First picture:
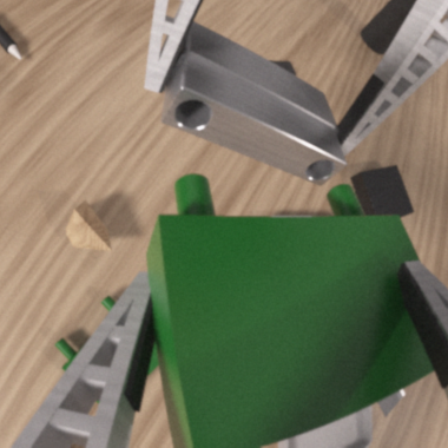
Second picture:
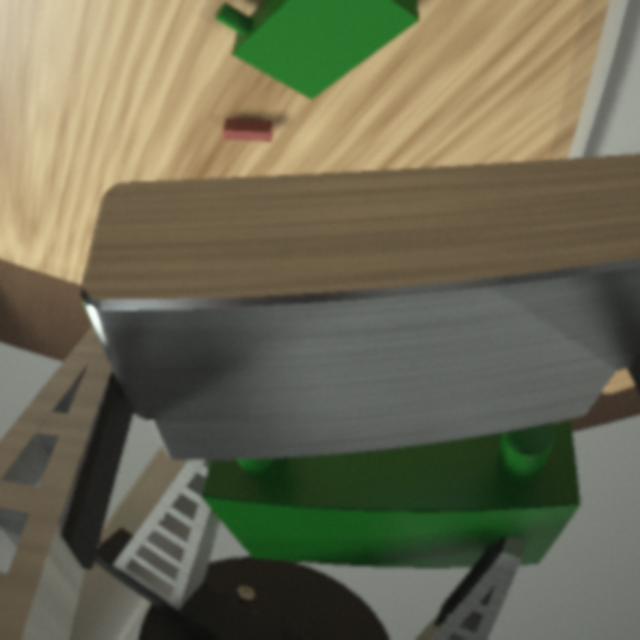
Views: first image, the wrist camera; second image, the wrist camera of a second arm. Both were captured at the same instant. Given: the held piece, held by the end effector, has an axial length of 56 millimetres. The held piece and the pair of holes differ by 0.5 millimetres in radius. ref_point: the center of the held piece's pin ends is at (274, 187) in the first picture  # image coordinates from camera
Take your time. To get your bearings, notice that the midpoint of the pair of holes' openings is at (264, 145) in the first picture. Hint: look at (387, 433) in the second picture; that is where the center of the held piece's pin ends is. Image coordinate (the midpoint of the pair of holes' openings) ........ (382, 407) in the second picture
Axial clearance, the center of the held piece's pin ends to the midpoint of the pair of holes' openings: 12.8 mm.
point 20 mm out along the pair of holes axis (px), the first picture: (274, 204)
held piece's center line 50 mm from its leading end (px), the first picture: (335, 383)
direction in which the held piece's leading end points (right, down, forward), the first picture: [-0.20, -0.78, 0.60]
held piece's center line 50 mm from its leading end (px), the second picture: (395, 527)
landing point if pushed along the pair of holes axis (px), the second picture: (397, 395)
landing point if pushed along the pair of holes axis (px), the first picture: (268, 151)
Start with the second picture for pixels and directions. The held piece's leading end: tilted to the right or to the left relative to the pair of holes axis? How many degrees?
left, 9°
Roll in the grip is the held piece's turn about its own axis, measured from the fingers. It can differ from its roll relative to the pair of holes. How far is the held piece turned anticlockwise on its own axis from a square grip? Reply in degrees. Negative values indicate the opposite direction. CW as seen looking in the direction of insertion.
-22
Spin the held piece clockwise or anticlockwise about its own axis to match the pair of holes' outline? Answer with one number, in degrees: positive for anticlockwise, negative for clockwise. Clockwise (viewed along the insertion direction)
-12
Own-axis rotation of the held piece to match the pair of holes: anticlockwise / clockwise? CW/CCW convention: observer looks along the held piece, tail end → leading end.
clockwise
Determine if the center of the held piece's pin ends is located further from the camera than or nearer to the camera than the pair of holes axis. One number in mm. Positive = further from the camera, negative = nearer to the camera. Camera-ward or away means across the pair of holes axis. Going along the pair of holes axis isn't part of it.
2.3
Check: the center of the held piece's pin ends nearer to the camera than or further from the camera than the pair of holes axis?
further
